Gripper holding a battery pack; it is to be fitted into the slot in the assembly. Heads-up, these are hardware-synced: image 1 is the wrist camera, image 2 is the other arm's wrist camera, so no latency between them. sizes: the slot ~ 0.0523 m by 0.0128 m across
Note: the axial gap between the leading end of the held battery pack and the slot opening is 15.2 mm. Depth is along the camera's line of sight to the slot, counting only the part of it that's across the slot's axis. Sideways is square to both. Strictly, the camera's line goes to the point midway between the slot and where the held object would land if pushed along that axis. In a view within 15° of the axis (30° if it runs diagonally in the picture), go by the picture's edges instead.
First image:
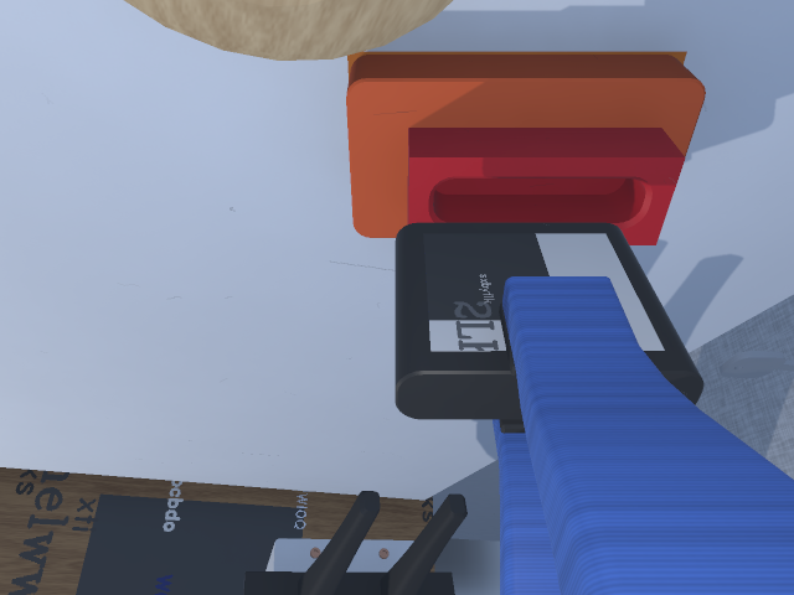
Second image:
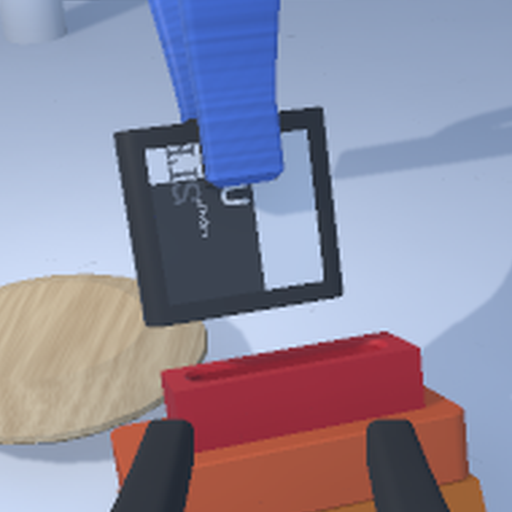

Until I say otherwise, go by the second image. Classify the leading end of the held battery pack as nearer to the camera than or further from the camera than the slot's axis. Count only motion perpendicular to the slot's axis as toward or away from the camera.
nearer
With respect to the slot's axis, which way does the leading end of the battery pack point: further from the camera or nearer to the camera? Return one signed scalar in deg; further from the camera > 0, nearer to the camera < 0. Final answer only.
-1
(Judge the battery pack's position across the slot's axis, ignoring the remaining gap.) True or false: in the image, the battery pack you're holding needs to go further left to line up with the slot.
False
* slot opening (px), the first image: (539, 204)
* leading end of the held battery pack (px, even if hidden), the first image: (507, 244)
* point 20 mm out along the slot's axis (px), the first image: (555, 251)
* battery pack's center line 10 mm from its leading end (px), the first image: (514, 269)
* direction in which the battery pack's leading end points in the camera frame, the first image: [0.00, -0.62, 0.78]
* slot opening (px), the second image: (287, 359)
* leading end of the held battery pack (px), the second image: (245, 309)
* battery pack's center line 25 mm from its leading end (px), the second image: (231, 210)
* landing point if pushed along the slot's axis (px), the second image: (253, 367)
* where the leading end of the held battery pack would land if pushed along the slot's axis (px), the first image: (499, 209)
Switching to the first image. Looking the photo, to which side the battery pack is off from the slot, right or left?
Left
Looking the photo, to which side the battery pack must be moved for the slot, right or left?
Right
